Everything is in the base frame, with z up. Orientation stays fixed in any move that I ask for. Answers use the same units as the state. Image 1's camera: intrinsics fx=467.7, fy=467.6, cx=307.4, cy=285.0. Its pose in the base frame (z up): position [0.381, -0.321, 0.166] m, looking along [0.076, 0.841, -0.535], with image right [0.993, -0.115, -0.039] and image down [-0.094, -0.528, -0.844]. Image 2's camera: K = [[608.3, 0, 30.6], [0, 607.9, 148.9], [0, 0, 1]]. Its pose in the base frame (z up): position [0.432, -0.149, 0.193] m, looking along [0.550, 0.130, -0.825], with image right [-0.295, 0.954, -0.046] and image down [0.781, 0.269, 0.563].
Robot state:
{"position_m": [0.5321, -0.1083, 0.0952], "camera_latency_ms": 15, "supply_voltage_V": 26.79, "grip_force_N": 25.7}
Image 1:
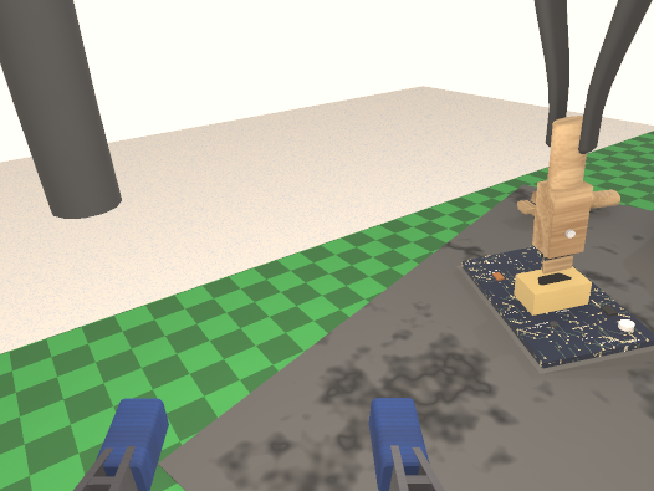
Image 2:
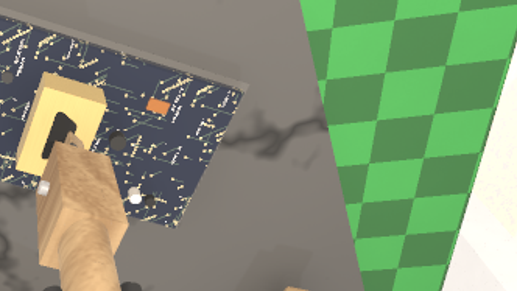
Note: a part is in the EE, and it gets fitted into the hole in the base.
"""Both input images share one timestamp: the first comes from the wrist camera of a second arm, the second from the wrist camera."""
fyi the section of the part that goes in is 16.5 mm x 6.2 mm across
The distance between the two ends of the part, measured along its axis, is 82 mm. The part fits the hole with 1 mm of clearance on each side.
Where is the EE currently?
[0.5321, -0.1083, 0.0952]
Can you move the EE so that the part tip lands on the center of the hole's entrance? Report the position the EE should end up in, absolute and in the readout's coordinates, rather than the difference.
[0.5295, -0.1124, 0.0914]
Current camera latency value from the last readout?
15 ms
